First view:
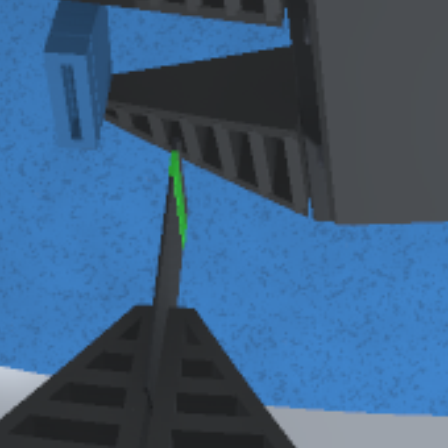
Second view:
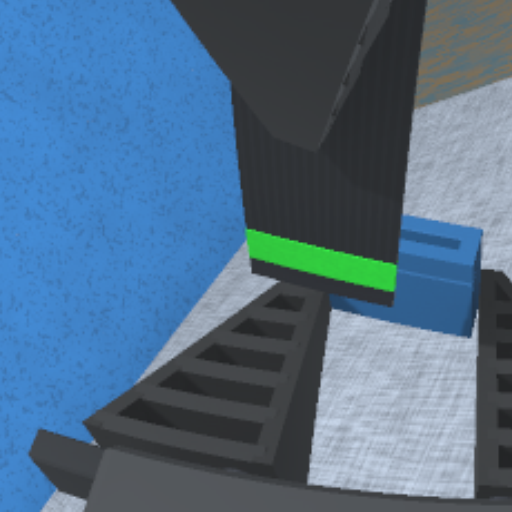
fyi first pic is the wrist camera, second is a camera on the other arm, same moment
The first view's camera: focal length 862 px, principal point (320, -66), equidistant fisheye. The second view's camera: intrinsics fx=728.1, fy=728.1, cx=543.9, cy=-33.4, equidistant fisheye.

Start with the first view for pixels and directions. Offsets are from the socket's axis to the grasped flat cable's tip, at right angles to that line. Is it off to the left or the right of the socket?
right
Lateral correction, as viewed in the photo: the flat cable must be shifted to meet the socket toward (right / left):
Left
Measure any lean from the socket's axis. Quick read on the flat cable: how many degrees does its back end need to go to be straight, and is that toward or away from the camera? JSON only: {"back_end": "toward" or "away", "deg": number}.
{"back_end": "away", "deg": 6}
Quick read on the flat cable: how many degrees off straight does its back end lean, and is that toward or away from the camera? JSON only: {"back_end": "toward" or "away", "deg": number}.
{"back_end": "toward", "deg": 6}
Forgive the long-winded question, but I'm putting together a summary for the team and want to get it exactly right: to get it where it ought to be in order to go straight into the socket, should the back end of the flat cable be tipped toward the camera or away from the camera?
Away
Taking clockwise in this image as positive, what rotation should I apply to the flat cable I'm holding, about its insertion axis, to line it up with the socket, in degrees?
+4°
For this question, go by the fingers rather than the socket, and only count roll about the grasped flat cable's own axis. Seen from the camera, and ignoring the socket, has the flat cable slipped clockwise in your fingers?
No
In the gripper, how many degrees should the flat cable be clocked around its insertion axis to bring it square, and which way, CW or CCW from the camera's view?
4° CW
